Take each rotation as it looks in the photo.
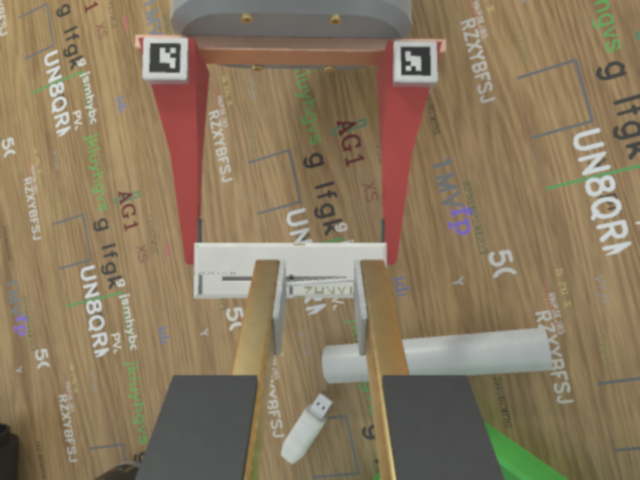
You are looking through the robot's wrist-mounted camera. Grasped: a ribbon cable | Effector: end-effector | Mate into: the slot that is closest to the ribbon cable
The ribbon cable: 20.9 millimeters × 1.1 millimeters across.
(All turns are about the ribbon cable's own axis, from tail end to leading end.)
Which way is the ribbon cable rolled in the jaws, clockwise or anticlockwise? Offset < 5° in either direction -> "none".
none
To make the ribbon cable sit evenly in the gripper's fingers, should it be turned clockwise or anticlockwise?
clockwise
